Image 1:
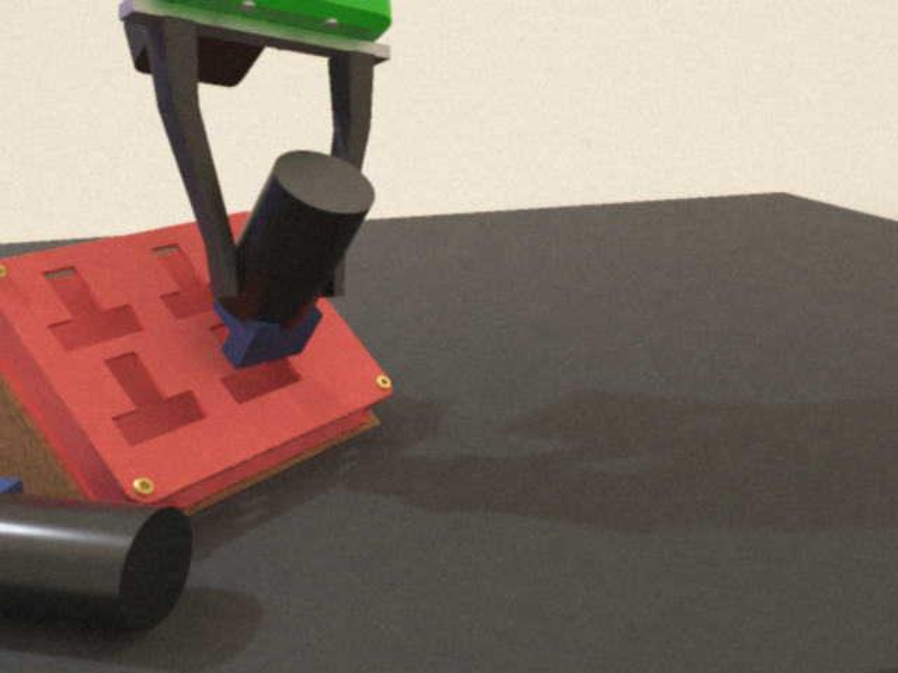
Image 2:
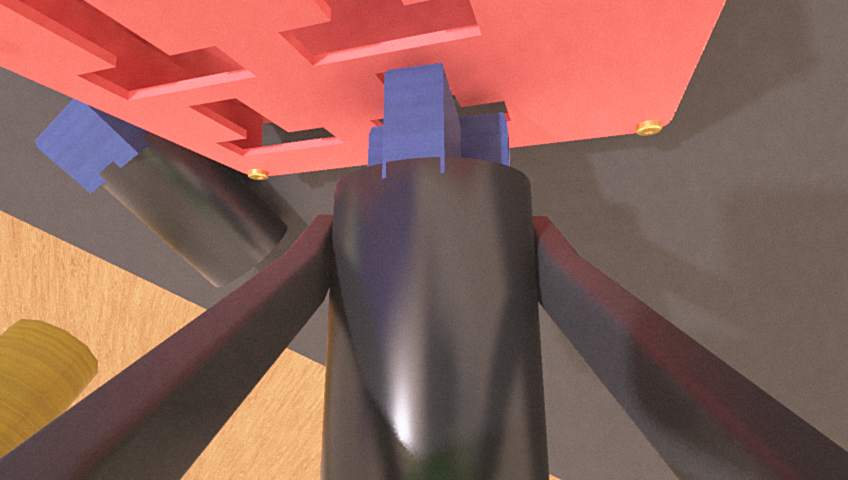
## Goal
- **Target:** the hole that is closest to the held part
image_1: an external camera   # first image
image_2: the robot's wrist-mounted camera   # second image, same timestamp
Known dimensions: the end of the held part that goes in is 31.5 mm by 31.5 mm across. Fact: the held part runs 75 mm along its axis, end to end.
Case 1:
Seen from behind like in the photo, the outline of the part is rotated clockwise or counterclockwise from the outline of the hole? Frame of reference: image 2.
clockwise
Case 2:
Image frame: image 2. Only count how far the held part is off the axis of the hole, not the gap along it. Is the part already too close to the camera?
Yes
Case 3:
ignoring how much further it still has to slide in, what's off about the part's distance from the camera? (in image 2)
it's too close
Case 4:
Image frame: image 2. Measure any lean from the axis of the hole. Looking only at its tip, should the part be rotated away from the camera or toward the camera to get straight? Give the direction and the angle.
Toward the camera, 6°
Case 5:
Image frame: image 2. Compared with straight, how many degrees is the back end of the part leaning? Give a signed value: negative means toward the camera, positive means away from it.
-6°
